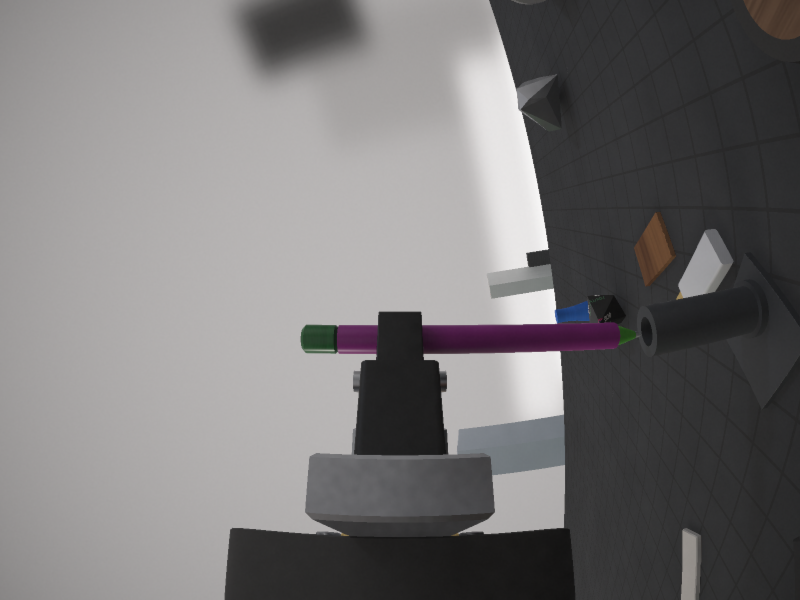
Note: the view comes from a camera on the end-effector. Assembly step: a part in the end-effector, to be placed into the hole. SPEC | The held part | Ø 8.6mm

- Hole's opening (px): (646, 331)
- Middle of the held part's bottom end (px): (640, 334)
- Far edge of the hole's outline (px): (641, 332)
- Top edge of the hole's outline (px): (644, 316)
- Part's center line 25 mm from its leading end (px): (577, 336)
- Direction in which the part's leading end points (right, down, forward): [1.00, 0.00, 0.00]
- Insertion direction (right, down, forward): [0.96, -0.16, -0.22]
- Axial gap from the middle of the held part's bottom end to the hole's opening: 1.9 mm
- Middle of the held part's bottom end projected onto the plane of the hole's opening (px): (645, 333)
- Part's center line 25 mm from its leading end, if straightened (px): (572, 347)
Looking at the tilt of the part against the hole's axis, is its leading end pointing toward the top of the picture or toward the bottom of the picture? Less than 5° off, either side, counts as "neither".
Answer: Down
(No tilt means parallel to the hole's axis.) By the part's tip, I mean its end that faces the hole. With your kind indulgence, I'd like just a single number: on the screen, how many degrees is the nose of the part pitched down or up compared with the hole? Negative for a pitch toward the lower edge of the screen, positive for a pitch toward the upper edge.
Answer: -7°
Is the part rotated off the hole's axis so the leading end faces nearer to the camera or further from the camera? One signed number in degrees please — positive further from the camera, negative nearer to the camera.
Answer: 14
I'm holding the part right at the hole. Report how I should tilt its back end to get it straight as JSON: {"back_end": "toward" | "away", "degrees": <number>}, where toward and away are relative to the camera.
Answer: {"back_end": "away", "degrees": 14}
